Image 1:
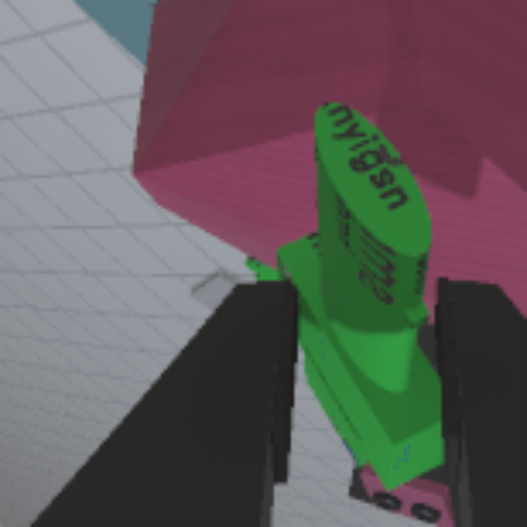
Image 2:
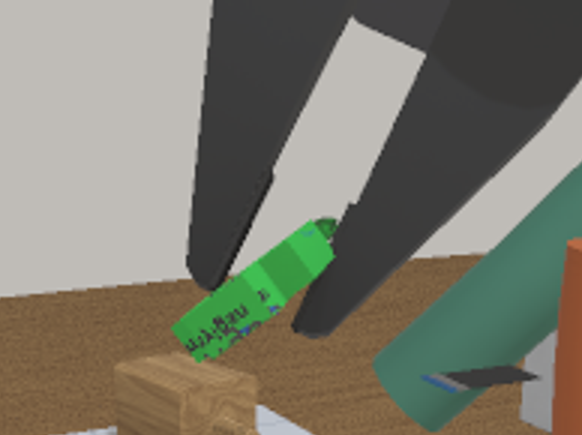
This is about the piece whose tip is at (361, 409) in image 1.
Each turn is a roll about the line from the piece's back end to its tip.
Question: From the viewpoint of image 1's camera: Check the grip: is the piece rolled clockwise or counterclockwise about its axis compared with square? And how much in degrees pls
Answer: counterclockwise, 29°
